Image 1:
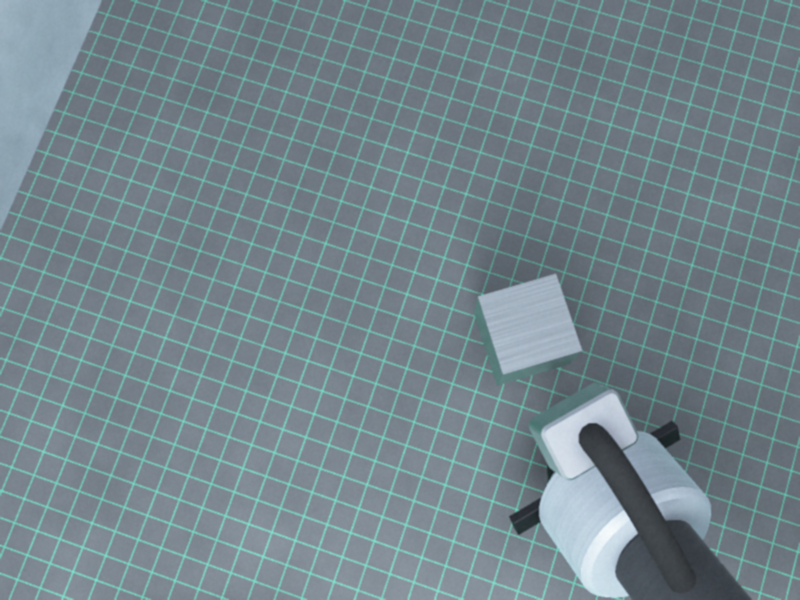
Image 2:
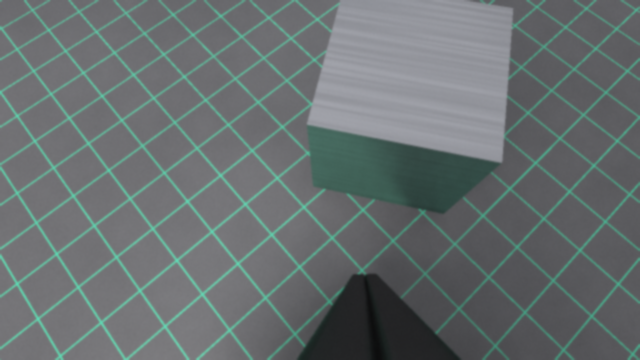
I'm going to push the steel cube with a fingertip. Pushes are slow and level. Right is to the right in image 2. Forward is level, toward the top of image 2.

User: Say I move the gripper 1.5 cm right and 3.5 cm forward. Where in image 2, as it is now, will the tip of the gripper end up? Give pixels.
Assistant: [404, 171]

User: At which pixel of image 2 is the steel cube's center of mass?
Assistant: [399, 109]

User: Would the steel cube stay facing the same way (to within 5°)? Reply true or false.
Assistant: false

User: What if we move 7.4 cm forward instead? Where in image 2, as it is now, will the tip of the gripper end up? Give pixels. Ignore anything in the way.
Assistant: [356, 72]

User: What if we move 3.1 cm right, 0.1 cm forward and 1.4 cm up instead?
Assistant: [486, 274]
